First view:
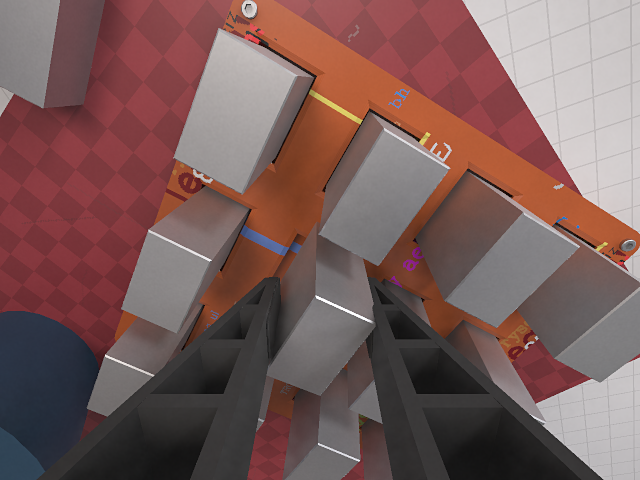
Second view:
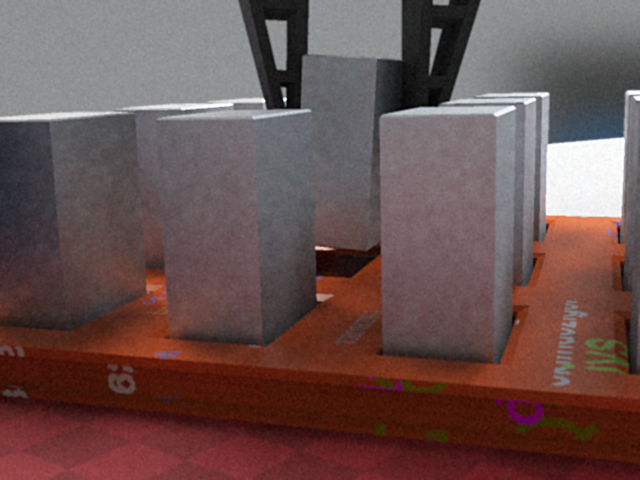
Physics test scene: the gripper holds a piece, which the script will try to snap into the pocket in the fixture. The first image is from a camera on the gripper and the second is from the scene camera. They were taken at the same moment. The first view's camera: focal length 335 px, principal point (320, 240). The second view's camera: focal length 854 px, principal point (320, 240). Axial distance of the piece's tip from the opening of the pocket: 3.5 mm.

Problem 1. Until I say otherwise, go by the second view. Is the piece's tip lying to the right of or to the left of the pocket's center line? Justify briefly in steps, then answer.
Leading end at (348, 238), pocket at (328, 259)
Gap along the axis ≈ 3.5 mm
Pushed straight in, it lands at (348, 251)
Its miss has a component of 21.0 px to the right
Scale that way ≈ 3.87 px/mm
Offset = 21.0 / 3.87 = 5.4 mm
=> Right
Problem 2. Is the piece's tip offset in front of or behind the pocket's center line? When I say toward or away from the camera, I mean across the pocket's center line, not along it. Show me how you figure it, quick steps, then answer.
The second view: leading end at (348, 238), pocket at (328, 259)
The first view: leading end at (318, 262), pocket at (301, 276)
Let g be the gap along the axis, d the offset away from the second view's camera, and s the offset to the right in the second view
s ≈ 5.4 mm
In the second view it looks 5.5 mm out along the axis: 0.98 g + 0.21 d = 5.5
In the first view it looks -6.6 mm out along the axis: 0.53 g - 0.85 d = -6.6
Solving: g = 3.5 mm, d = 9.9 mm
=> Behind
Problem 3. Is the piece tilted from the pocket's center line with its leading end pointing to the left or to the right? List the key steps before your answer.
Leading end at (348, 238)
30 mm back along its center line: (354, 123)
If it were straight, that would be at (346, 123)
The difference has a component of 7.7 px to the right
At about 3.89 px/mm, that's 7.7 / 3.89 = 2.0 mm
Its rear end leans asin(2.0 / 30) = 4° that way, so its leading end points to the left
=> Left
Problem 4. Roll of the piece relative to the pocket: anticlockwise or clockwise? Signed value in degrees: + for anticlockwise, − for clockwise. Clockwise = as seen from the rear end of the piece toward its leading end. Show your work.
Across its leading end, its midline runs from (317, 234) to (380, 241)
Matched to the pocket, that would run from (316, 234) to (380, 241)
So it's rolled about 0°
=> 0
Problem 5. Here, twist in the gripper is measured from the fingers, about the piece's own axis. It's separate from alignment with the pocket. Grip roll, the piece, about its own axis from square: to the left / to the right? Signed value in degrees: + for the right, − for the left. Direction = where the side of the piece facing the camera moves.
-29
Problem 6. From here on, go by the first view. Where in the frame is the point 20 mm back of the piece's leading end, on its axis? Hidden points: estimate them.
(318, 292)
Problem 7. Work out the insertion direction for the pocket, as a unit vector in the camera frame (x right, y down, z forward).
[0.06, -0.43, 0.90]
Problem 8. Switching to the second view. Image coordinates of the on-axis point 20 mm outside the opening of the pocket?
(326, 180)
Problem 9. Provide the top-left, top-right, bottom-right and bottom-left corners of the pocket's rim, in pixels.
(266, 271), (310, 245), (383, 248), (349, 275)
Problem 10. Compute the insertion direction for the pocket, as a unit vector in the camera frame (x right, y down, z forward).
[0.03, 0.98, 0.19]
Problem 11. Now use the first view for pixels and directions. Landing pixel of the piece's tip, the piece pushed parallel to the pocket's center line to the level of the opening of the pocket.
(319, 258)
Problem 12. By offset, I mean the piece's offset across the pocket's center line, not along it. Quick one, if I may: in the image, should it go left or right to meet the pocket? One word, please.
left
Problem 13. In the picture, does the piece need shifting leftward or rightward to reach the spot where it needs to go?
It needs shifting leftward.
